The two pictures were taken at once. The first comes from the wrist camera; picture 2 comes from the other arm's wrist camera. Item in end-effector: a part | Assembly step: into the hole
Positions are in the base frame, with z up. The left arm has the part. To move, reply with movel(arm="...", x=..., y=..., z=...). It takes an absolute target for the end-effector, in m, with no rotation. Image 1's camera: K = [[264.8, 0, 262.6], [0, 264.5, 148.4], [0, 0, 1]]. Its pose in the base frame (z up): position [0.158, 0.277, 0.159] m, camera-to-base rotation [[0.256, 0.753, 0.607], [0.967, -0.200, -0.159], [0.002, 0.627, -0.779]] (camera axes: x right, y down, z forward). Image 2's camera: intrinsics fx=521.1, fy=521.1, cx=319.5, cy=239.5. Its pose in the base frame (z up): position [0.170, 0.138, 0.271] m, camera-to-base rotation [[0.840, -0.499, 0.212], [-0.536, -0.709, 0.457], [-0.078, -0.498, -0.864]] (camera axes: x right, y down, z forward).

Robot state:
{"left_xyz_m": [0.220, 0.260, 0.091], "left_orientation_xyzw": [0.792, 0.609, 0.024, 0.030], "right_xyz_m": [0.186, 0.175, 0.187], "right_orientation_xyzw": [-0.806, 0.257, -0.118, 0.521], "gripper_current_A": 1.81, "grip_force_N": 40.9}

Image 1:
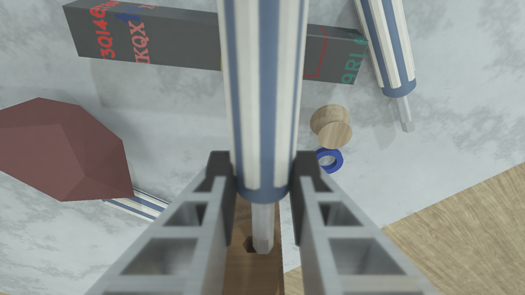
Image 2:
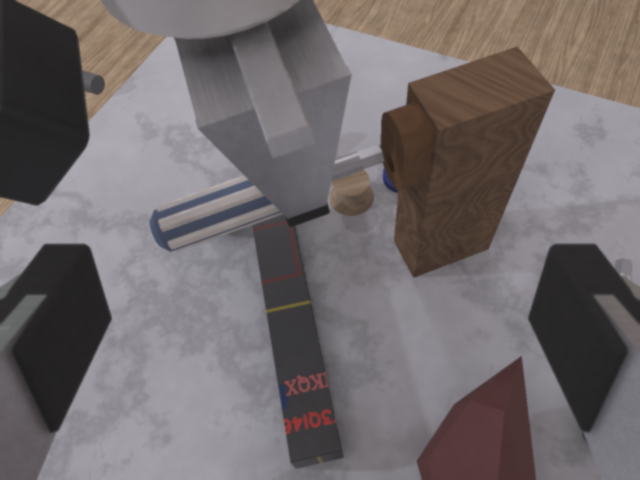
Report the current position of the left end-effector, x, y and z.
[0.220, 0.260, 0.091]

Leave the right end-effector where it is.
movel(arm="right", x=0.186, y=0.175, z=0.187)
